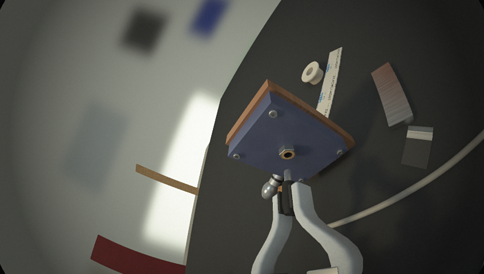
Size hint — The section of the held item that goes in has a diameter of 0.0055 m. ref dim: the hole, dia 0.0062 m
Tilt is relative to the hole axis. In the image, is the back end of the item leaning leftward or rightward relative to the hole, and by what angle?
Leftward, 3°
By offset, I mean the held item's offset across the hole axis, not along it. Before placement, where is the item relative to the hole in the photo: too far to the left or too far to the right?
It's too far to the left.
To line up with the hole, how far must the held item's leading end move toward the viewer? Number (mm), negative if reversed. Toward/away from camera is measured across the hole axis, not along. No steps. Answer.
6
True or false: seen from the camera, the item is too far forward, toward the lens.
False
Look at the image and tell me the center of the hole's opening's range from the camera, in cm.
12.5 cm
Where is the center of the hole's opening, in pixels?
(288,155)
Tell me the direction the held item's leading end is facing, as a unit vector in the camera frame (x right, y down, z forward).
[0.12, -0.69, 0.72]
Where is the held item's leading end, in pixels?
(287,170)
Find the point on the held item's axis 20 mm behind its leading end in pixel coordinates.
(288,195)
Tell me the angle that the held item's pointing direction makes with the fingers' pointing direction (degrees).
4
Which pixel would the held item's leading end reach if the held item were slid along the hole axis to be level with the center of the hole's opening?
(286,160)
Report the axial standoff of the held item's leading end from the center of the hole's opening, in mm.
9
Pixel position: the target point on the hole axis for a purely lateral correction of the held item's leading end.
(289,165)
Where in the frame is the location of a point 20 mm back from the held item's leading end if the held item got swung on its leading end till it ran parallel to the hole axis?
(290,195)
